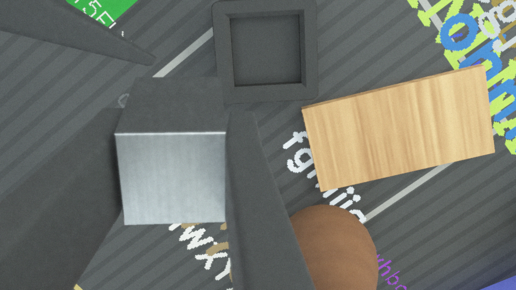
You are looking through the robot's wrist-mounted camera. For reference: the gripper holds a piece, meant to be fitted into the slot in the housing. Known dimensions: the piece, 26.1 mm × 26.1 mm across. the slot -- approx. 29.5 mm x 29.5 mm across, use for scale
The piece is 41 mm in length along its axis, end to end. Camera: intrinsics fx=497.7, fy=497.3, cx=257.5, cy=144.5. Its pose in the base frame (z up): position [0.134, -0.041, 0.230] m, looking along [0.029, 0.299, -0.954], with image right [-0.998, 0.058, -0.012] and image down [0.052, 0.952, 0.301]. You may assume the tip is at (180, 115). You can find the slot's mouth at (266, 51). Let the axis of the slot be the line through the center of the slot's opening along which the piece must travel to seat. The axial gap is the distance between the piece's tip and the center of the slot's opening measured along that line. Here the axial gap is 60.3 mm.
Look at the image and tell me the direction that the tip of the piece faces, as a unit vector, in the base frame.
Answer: [0.10, -0.17, -0.98]

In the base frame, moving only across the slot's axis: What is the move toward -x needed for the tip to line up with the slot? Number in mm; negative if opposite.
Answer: 28.3

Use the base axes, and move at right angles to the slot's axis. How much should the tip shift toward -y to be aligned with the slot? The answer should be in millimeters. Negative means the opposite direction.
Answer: 11.3

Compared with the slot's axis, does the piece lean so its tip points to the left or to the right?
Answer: Left

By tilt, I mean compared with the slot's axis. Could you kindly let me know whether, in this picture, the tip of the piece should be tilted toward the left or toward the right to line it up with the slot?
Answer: The tip should be tilted toward the right.

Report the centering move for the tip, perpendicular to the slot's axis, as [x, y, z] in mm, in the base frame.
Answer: [-28.3, -11.3, 0.0]

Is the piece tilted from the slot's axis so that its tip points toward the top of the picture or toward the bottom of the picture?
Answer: Up

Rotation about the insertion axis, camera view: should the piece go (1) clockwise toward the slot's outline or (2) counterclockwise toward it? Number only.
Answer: 2

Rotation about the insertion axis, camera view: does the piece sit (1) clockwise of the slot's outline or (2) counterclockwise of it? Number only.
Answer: 1

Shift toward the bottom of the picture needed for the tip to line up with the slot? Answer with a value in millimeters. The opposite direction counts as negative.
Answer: -12.9

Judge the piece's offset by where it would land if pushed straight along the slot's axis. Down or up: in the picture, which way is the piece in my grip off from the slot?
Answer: down
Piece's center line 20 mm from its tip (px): (177, 143)
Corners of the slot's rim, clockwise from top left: (229, 18), (299, 14), (301, 84), (234, 87)
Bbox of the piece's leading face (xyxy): [135, 76, 221, 152]
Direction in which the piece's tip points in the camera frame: [-0.09, -0.45, 0.89]
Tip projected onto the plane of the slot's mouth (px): (202, 81)
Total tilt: 11°
